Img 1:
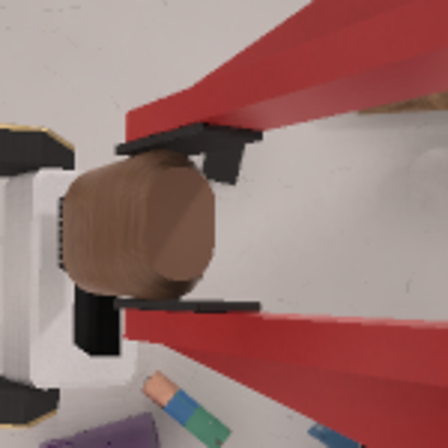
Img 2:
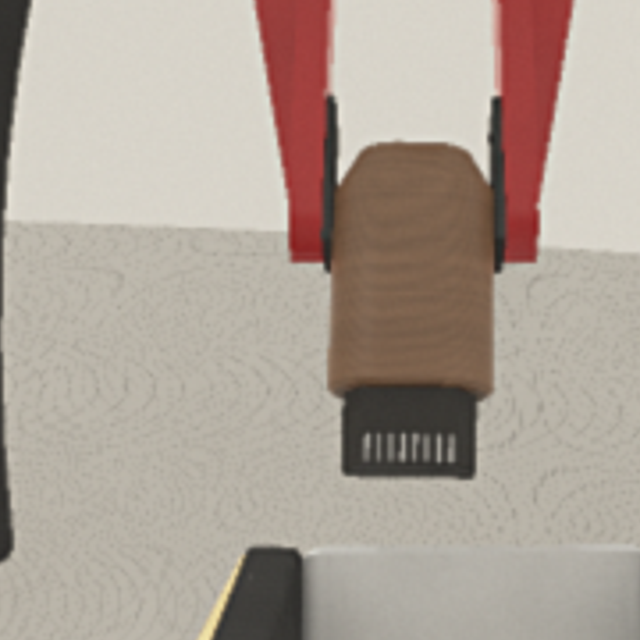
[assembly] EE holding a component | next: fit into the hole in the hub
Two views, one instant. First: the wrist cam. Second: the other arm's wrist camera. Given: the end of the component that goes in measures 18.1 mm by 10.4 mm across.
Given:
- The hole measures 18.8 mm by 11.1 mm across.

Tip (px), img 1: (84, 233)
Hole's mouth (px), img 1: (97, 312)
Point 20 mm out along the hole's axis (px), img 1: (147, 315)
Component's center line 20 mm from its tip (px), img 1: (120, 230)
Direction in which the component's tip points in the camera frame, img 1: [-0.40, -0.04, 0.91]
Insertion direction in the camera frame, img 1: [-0.54, -0.02, 0.84]
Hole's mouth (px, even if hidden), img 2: (521, 571)
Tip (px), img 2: (408, 471)
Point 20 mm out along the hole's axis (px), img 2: (516, 436)
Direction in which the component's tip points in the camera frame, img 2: [-0.01, 0.98, -0.21]
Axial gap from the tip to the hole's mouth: 11.5 mm
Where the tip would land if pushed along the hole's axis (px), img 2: (408, 554)
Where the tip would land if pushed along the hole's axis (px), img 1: (58, 236)
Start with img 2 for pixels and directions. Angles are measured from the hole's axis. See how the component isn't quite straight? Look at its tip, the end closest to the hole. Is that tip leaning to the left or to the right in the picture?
Left
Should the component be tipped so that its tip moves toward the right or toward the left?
Its tip should move toward the right.
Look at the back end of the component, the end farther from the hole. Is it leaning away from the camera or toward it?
Toward it
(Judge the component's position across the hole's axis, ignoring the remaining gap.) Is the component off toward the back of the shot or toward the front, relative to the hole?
Toward the front
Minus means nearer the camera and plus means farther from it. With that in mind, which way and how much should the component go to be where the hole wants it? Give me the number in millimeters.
+9.8 mm
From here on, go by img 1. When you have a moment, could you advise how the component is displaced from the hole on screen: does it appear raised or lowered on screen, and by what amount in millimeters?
Raised, 15.7 mm
